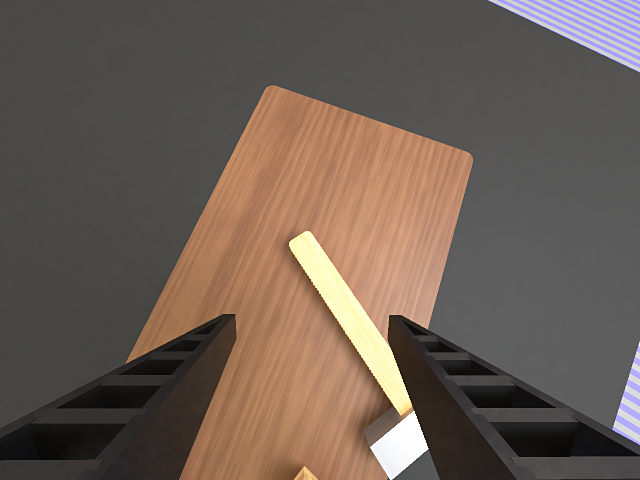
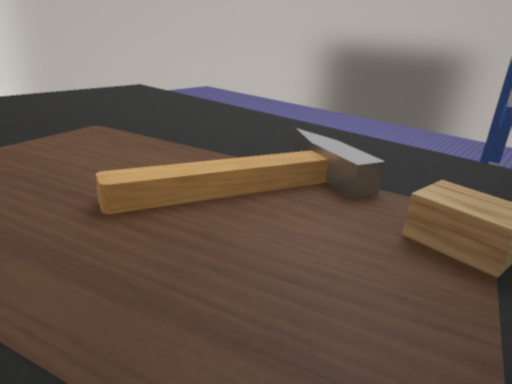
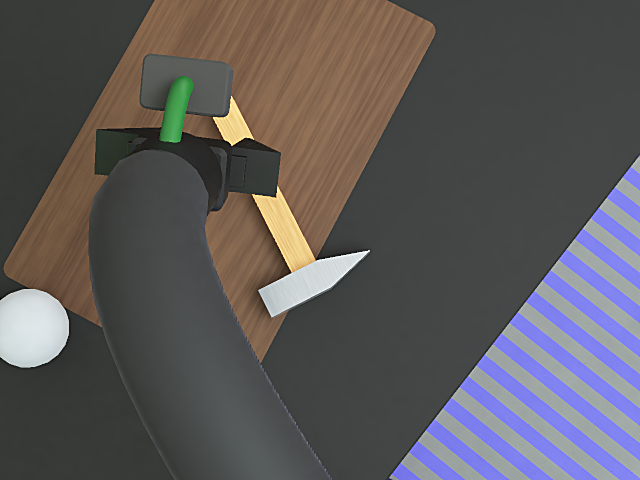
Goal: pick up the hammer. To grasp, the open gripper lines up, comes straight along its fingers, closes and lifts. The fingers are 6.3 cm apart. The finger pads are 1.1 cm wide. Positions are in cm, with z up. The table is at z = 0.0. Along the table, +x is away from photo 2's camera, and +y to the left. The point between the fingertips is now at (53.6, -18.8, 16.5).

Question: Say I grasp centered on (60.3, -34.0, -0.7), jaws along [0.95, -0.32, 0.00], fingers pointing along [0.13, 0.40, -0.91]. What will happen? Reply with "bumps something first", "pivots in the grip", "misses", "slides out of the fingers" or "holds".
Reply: bumps something first
